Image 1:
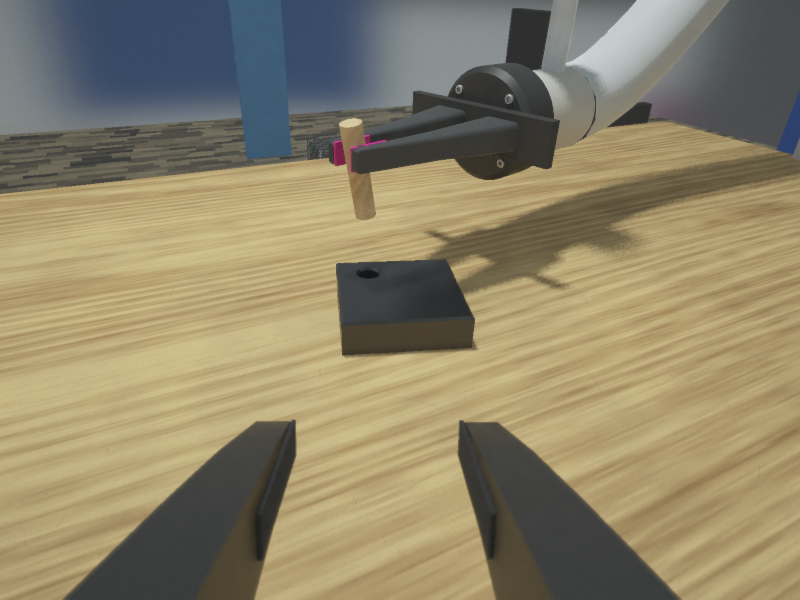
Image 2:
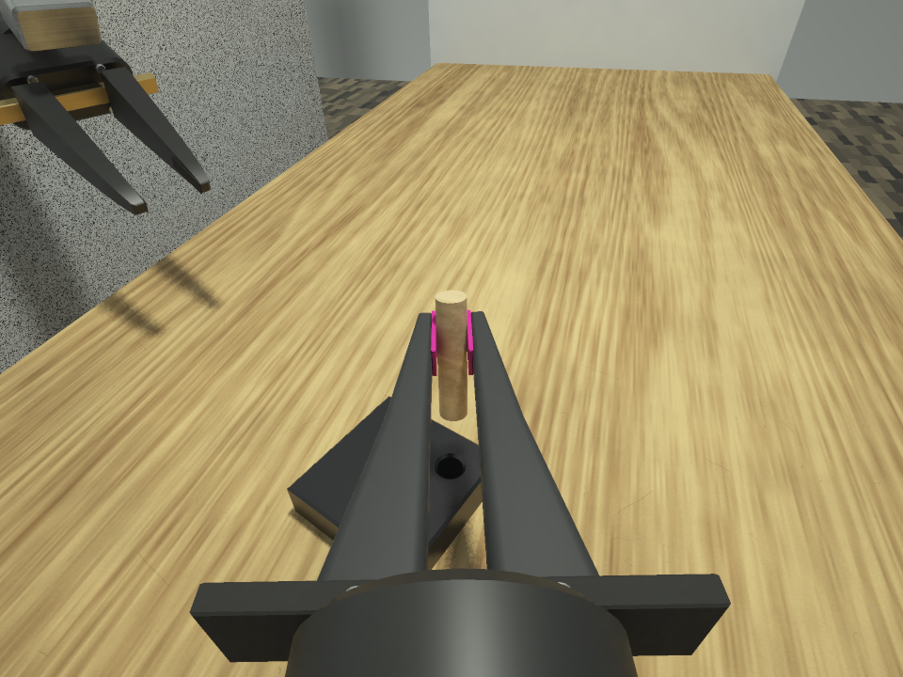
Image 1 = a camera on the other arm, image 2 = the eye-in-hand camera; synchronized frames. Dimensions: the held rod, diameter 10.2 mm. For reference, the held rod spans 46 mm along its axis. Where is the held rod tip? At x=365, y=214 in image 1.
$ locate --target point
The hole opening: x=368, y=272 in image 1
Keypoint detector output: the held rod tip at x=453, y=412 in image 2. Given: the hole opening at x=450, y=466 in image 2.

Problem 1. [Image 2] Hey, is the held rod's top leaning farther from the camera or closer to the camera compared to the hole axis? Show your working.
If it were straight, the held rod would be seen about 42° from end-on
It's seen about 53° from end-on
Its top leans 53 - 42 = 11° farther from the camera, so its leading end points closer to the camera
Final answer: farther
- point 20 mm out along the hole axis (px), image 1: x=368, y=237
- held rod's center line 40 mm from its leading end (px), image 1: x=352, y=136
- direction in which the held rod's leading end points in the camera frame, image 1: [0.10, 0.78, 0.62]
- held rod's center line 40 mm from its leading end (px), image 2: x=451, y=313
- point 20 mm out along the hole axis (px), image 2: x=449, y=433
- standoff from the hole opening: 31.6 mm
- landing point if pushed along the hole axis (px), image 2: x=454, y=465
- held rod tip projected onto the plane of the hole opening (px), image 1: x=365, y=271
